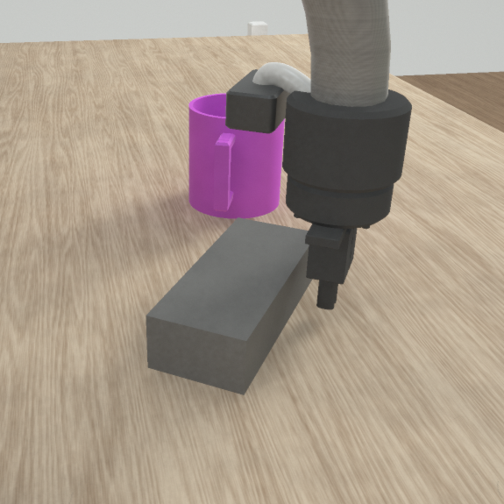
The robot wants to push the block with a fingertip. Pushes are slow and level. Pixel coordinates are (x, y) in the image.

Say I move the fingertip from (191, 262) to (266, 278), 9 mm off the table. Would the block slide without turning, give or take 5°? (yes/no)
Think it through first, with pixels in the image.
In the image, it goes mostly right.
The center of mass is at (240, 293). Projected to the push's height, it's at (240, 305).
The push's line passes above the center of mass.
Pushing right, above the center of mass, turns it clockwise.
Answer: no
